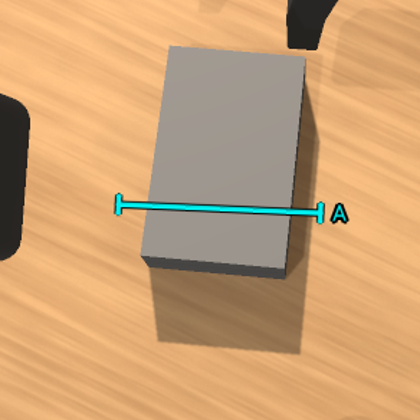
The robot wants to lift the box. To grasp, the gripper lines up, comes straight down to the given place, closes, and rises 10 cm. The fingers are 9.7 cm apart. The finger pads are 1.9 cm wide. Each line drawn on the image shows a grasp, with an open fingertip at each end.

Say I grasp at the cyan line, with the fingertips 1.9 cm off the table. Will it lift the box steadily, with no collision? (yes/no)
yes
